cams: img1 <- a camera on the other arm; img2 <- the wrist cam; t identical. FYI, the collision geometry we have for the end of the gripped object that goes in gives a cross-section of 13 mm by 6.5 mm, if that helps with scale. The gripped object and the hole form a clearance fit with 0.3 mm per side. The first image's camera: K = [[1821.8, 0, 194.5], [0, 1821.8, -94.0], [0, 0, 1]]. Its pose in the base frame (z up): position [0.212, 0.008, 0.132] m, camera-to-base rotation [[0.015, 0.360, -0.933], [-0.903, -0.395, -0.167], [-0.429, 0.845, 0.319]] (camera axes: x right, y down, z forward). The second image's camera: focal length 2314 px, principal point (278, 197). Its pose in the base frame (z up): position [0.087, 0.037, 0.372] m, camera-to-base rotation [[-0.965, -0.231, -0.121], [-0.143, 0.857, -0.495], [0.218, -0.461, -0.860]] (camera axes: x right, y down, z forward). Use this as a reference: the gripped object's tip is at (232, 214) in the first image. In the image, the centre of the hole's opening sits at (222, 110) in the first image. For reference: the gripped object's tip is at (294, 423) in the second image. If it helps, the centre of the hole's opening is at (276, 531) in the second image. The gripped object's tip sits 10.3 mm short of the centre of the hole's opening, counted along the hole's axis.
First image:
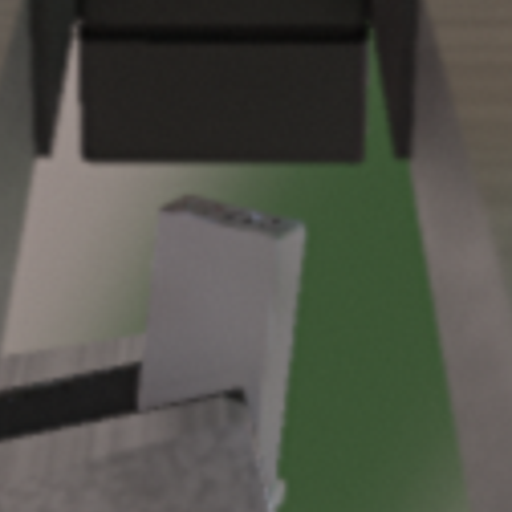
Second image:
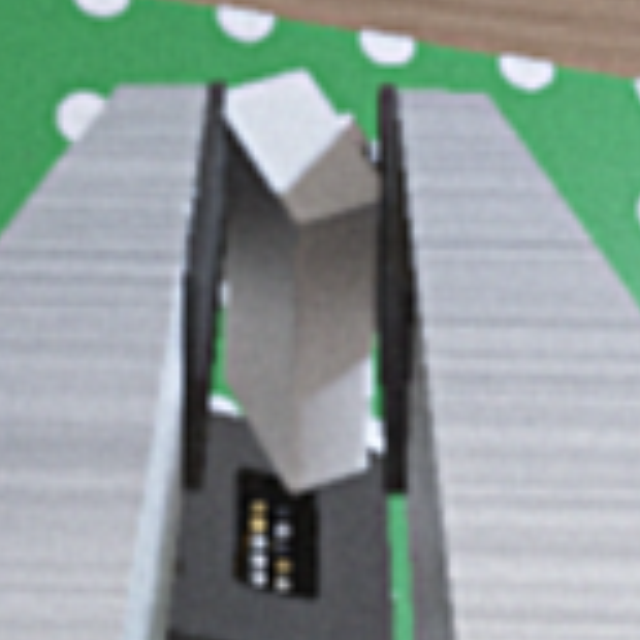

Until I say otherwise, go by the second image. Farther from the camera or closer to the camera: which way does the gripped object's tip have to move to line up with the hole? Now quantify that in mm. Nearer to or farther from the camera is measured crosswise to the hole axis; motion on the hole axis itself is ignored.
0 mm

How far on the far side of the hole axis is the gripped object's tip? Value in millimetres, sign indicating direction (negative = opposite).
0

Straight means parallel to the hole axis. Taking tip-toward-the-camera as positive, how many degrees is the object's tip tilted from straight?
-10.8 degrees

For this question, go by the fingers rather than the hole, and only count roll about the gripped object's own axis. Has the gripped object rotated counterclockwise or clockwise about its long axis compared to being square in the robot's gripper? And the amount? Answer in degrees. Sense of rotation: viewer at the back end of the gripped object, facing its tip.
25.4° counterclockwise

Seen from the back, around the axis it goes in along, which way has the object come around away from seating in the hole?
Counterclockwise

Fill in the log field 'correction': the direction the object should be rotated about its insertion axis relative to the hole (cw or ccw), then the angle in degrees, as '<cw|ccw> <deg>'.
cw 25.4

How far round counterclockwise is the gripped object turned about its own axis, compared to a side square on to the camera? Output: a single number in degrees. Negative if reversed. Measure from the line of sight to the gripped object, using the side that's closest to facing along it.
25.4

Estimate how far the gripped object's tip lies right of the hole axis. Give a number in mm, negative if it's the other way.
-2

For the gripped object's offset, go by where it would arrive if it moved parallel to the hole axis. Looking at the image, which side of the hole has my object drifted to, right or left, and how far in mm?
Left, 2 mm
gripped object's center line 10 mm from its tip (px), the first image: (220, 314)
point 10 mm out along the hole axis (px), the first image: (222, 200)
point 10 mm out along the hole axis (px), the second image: (316, 440)
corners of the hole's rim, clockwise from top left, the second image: (236, 463), (318, 483), (319, 604), (232, 583)
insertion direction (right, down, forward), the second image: [-0.30, 0.77, 0.56]
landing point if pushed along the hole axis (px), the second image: (254, 518)
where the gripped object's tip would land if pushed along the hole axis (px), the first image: (233, 120)

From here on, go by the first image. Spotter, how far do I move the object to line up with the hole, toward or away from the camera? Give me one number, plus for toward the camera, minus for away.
-2 mm

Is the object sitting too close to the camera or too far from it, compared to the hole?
Too close
